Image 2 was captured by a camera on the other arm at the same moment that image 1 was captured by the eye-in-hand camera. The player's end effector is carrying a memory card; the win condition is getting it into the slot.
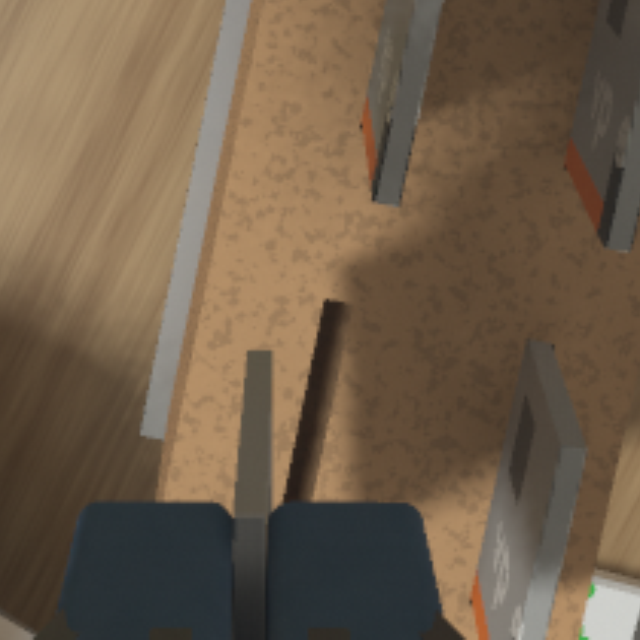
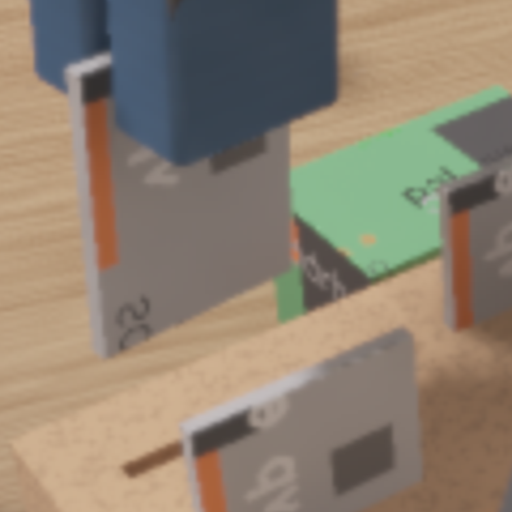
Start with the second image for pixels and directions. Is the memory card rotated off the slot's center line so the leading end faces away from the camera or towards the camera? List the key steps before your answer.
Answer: If it were straight, the memory card would be seen about 52° from end-on
It's seen about 55° from end-on
Its rear end leans 55 - 52 = 3° away from the camera, so its leading end points towards the camera
Answer: Towards
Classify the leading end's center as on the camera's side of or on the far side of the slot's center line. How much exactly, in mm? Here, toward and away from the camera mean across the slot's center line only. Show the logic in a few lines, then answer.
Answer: The second image: leading end at (196, 310), slot at (230, 425)
The first image: leading end at (259, 499), slot at (311, 435)
Let g be the gap along the axis, d the offset away from the second image's camera, and s the offset to the right in the second image
s ≈ -1.7 mm
In the second image it looks 12.3 mm out along the axis: 0.75 g + 0.66 d = 12.3
In the first image it looks 4.8 mm out along the axis: 0.43 g - 0.52 d - 0.74 s = 4.8
Solving: g = 13.0 mm, d = 3.9 mm
Answer: Far side, 3.9 mm
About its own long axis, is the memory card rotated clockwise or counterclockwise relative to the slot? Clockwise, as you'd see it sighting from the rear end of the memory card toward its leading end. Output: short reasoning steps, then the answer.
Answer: Across its leading end, its midline runs from (99, 357) to (286, 267)
Matched to the slot, that would run from (87, 346) to (299, 276)
So it's rolled about 11° counterclockwise
Answer: Counterclockwise
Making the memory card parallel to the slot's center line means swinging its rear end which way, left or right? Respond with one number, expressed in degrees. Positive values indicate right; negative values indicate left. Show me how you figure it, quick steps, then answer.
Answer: Leading end at (196, 310)
10 mm back along its center line: (192, 228)
If it were straight, that would be at (185, 232)
The difference has a component of 7.4 px right
At about 10.22 px/mm, that's 7.4 / 10.22 = 0.7 mm
Its rear end leans asin(0.7 / 10) = 4° that way, so its leading end points left
Answer: -4
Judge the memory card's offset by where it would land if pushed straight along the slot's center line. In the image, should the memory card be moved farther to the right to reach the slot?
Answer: Yes
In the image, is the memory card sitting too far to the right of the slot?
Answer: No
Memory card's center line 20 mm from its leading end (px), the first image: (252, 617)
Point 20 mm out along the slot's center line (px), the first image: (314, 556)
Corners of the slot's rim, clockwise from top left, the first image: (324, 298), (353, 304), (298, 570), (269, 564)
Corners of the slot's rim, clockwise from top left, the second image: (119, 466), (325, 374), (337, 386), (130, 480)
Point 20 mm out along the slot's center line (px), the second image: (209, 277)
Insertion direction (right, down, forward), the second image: [-0.02, 0.79, 0.61]
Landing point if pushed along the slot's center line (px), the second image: (210, 403)
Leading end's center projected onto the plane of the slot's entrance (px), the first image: (261, 426)
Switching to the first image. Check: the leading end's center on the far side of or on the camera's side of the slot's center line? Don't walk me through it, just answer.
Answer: Camera's side
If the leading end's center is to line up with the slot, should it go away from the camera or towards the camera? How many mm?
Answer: Away, 0.8 mm
